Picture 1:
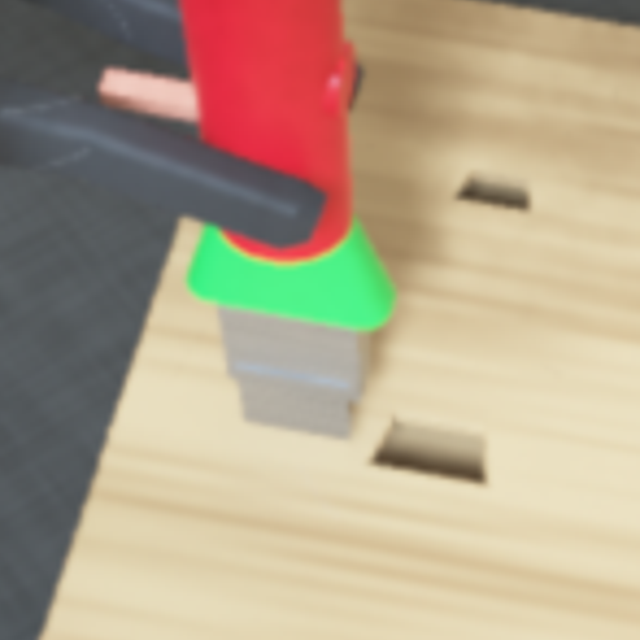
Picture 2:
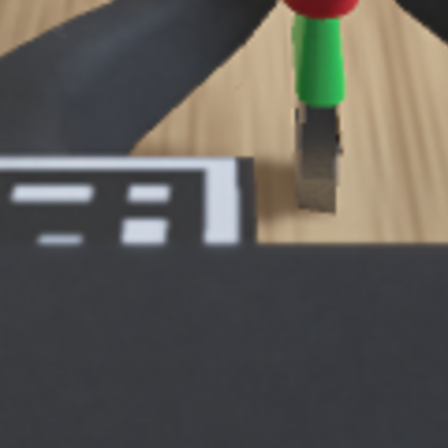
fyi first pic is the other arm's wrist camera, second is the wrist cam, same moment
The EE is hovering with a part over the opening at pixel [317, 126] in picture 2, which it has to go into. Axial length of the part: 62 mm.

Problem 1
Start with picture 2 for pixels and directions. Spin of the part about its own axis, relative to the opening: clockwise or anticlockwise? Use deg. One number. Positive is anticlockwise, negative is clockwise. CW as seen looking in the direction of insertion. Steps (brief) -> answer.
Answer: Across its tip, its midline runs from (295, 188) to (332, 188)
Matched to the opening, that would run from (295, 188) to (332, 188)
So it's rolled about 0°
=> 0
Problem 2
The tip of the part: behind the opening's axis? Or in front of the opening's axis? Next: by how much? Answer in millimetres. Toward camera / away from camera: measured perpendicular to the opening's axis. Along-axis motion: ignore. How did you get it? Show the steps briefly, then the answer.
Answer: Picture 2: tip at (313, 188), opening at (317, 126)
Picture 1: tip at (303, 411), opening at (433, 446)
Let g be the gap along the axis, d the offset away from picture 2's camera, and s the offset to the right in picture 2
s ≈ -0.2 mm
In picture 2 it looks -7.9 mm out along the axis: 0.79 g + 0.62 d = -7.9
In picture 1 it looks -12.4 mm across the axis (right is positive): 0.96 d - 0.27 s = -12.4
Solving: g = 0.2 mm, d = -13.0 mm
=> in front, 13.0 mm
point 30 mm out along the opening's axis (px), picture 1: (434, 254)
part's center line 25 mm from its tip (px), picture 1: (287, 252)
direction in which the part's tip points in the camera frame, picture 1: [-0.04, 0.46, 0.89]
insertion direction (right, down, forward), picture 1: [-0.04, 0.46, 0.89]
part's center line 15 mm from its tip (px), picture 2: (316, 94)
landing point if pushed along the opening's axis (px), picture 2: (313, 189)
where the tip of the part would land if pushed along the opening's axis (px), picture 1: (303, 412)
